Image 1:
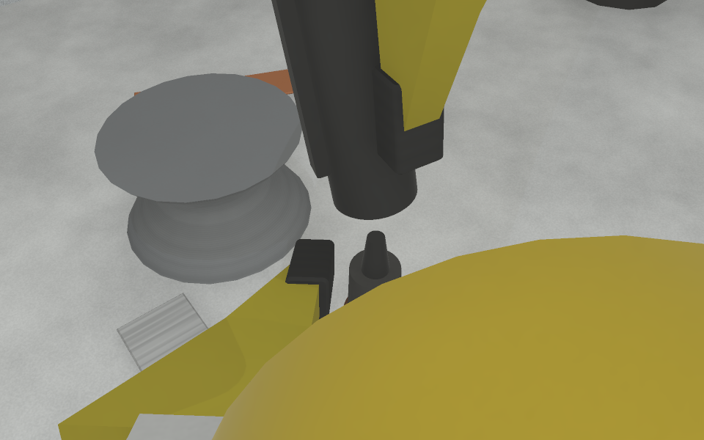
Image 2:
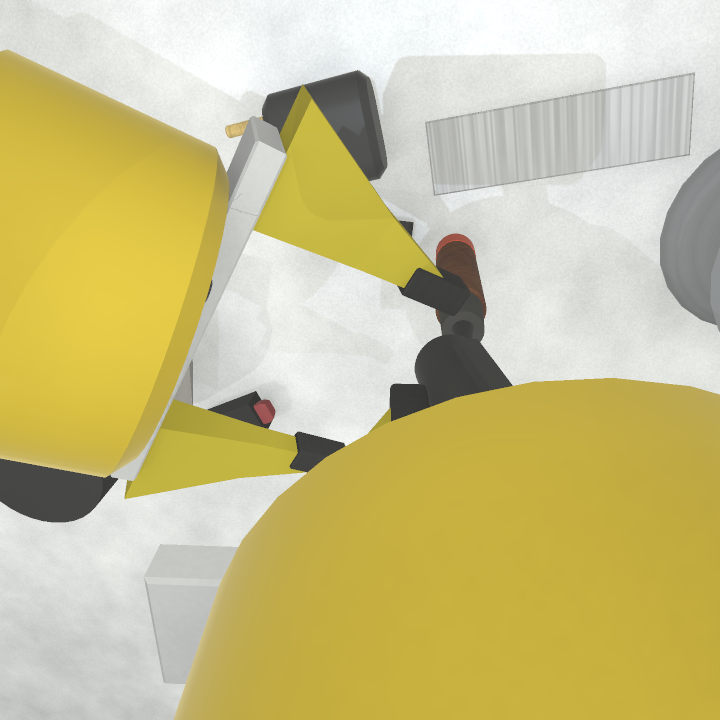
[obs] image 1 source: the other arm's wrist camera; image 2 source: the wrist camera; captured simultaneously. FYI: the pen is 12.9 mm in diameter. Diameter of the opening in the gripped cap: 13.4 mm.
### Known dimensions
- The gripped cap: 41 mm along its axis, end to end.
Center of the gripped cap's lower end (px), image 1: (375, 194)
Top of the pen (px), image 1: (376, 237)
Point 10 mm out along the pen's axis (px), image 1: (376, 203)
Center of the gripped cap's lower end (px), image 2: (448, 365)
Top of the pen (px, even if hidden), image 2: (464, 346)
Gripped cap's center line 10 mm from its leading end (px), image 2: (458, 384)
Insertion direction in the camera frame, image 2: [0.12, -0.43, 0.89]
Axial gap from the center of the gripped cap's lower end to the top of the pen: 18.0 mm
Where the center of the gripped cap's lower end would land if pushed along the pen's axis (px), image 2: (447, 334)
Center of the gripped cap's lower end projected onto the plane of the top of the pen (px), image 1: (373, 257)

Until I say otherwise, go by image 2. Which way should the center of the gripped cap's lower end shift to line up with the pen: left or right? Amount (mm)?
4.2 mm right

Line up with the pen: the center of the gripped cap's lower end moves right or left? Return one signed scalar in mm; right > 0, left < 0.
4.2

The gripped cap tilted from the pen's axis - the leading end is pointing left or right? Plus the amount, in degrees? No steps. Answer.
11° left

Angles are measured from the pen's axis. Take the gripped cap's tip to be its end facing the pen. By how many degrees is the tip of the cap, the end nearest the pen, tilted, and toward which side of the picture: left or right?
11° to the left

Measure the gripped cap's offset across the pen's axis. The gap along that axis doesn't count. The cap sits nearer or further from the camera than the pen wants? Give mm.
Nearer, 3.7 mm.

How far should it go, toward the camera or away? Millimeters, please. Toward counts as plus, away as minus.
-3.7 mm

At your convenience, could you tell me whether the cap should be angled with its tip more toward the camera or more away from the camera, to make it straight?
Toward

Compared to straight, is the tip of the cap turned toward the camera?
No
